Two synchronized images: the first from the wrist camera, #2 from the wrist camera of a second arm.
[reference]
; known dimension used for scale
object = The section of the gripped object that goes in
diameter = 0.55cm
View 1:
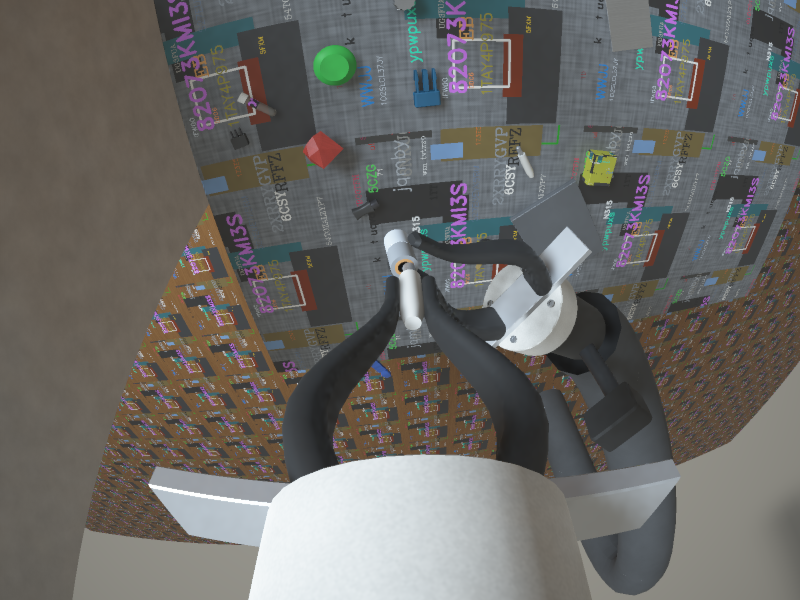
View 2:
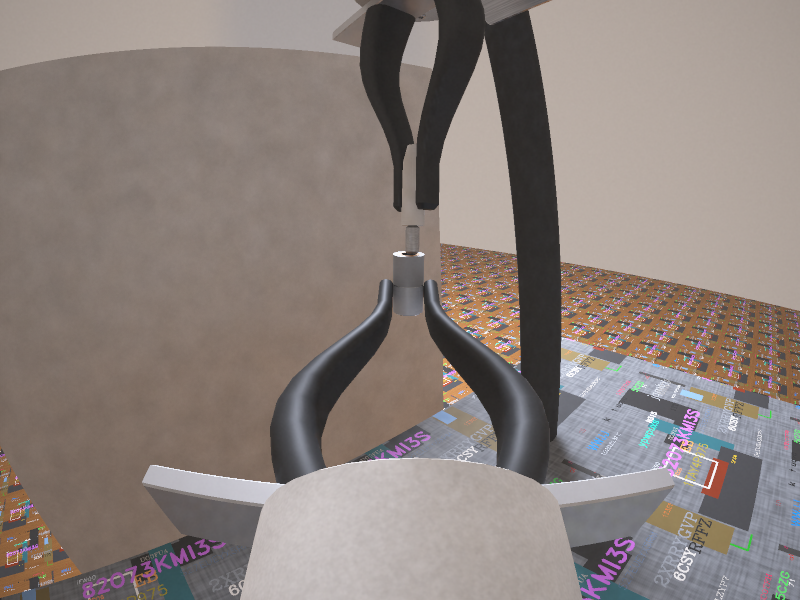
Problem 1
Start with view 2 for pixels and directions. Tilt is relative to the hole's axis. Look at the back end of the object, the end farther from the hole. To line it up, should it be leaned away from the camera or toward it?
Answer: Toward it

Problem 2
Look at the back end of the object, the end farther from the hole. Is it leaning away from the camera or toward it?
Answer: Away

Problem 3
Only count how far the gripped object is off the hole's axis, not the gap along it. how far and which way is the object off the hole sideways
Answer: 1.3 mm right

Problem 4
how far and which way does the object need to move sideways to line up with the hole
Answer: 1.3 mm left

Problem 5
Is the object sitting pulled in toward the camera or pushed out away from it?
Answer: Pulled in toward the camera, 1.3 mm.

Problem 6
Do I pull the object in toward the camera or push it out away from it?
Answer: Push it out away from the camera, 1.3 mm.

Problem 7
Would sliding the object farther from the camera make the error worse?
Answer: No
